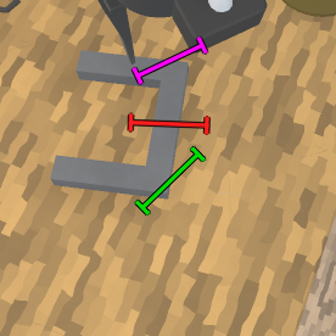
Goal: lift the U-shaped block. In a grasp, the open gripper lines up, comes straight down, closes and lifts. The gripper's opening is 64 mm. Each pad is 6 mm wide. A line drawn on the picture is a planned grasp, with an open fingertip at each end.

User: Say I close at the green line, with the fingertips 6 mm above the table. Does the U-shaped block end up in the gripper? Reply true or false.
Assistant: false
